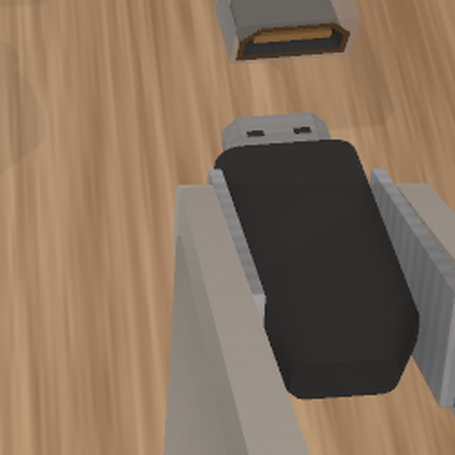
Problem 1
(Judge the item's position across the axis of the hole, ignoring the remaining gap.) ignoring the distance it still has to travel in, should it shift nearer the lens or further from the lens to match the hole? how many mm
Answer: nearer the lens, 1.4 mm
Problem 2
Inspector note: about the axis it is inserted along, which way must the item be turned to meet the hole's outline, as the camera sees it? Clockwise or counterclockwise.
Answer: clockwise
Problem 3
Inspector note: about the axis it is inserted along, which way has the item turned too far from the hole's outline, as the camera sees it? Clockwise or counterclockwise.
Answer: counterclockwise
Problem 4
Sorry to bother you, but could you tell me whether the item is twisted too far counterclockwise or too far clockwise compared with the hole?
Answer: Counterclockwise
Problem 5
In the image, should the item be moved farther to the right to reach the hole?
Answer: Yes
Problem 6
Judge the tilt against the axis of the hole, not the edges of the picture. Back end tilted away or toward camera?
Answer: toward
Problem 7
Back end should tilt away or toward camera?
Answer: away
